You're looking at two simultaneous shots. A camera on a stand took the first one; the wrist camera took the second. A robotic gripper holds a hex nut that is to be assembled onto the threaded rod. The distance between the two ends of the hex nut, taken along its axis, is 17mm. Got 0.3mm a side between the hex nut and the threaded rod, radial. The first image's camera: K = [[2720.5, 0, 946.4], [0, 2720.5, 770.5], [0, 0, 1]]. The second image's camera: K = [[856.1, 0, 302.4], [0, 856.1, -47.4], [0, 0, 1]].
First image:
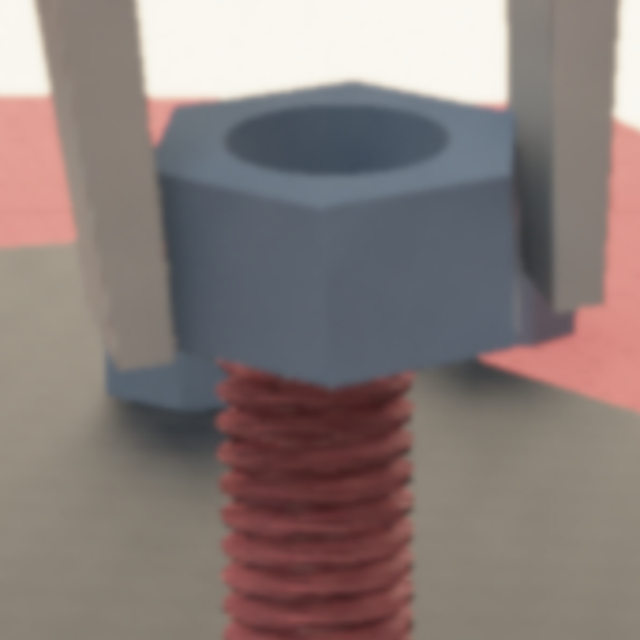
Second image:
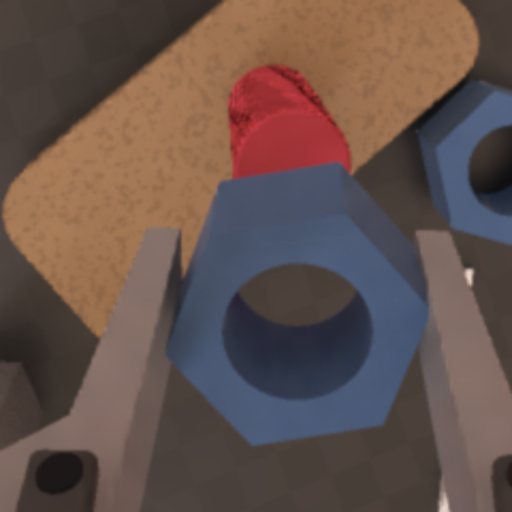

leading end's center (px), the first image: (349, 312)
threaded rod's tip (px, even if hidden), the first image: (315, 349)
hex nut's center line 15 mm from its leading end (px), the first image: (339, 159)
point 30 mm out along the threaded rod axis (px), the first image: (311, 41)
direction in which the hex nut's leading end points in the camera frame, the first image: [-0.05, 0.85, 0.52]
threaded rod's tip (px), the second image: (293, 168)
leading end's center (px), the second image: (297, 266)
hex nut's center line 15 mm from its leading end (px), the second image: (297, 323)
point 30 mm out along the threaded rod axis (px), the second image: (316, 231)
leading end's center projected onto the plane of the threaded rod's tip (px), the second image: (293, 251)
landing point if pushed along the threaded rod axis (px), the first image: (349, 379)
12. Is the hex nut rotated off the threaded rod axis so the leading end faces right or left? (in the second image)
right
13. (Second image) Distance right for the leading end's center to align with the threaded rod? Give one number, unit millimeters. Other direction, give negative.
4
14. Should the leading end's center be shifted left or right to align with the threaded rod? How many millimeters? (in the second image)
right, 4 mm
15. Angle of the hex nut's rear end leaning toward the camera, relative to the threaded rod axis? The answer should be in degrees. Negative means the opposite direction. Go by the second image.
-7.2
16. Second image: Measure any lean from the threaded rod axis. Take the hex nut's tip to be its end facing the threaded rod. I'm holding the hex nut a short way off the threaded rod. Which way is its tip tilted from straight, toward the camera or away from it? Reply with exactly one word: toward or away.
toward
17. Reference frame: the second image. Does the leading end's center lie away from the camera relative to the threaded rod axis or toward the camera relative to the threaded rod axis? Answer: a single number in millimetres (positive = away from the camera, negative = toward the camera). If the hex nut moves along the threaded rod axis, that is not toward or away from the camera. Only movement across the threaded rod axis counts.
13
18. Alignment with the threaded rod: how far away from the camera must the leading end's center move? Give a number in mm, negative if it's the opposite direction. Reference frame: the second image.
-13
